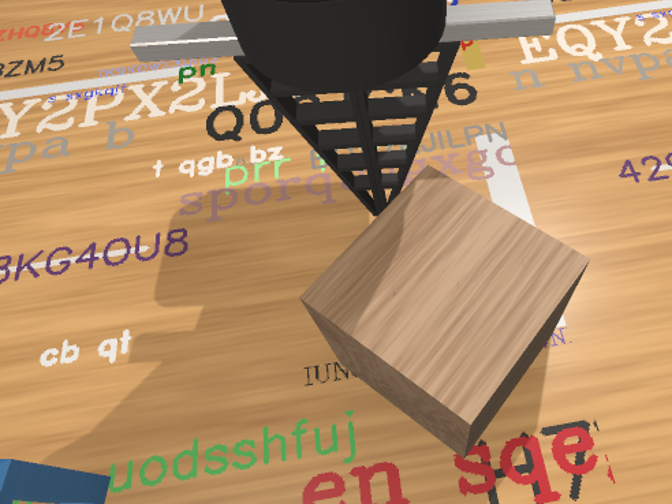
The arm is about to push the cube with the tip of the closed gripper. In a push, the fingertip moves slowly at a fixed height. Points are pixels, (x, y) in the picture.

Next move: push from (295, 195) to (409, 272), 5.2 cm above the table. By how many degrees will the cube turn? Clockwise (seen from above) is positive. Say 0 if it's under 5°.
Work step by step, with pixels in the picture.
In the picture, it goes mostly right.
The center of mass is at (447, 319). Projected to the push's height, it's at (446, 296).
The push's line passes through the center of mass.
Pushing right, through the center of mass, slides it with almost no turn.
Answer: 0
